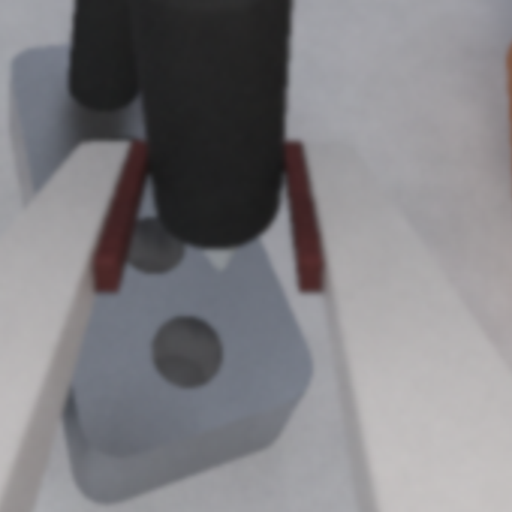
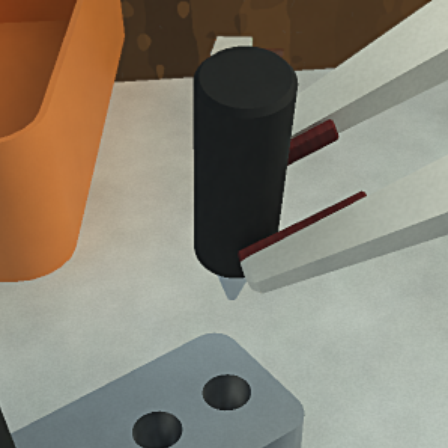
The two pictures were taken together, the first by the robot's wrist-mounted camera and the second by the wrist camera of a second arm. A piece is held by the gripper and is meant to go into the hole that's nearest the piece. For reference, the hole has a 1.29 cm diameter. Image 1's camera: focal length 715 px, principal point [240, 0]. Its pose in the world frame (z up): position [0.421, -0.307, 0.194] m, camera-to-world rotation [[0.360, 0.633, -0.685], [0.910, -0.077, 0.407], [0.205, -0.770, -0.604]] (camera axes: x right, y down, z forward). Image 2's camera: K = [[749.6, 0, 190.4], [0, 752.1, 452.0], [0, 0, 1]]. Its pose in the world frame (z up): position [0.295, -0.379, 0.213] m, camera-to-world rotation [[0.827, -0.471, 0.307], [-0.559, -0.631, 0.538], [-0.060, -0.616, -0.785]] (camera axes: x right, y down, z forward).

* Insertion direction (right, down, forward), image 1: [-0.20, 0.77, 0.60]
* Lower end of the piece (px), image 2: [231, 296]
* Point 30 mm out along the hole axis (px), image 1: [219, 257]
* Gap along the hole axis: 3.19 cm
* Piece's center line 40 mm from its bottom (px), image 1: [213, 67]
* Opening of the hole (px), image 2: [226, 392]
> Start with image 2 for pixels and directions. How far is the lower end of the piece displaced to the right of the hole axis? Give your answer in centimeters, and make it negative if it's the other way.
0.19
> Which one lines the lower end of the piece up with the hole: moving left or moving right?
Left
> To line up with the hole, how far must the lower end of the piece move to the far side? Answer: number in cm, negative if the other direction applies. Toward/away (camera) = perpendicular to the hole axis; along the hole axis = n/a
-0.03
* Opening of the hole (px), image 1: [187, 350]
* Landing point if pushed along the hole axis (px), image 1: [186, 361]
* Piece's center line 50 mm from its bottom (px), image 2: [243, 109]
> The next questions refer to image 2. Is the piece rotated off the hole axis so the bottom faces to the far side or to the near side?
Far side
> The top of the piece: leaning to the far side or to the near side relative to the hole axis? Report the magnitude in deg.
Near side, 11.4°
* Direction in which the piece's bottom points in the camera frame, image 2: [0.01, 0.45, 0.89]
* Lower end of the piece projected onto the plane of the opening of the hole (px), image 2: [233, 391]
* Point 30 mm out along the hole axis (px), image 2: [223, 303]
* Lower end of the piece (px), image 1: [220, 261]
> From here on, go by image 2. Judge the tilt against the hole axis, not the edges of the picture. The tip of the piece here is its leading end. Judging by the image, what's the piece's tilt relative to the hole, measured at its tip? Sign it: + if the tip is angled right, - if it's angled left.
-3.0°
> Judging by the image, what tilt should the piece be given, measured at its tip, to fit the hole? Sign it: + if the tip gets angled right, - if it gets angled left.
3.0°
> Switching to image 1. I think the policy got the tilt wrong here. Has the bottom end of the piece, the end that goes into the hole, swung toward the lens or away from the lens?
away
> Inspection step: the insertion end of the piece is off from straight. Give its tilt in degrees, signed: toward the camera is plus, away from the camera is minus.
-3.6°
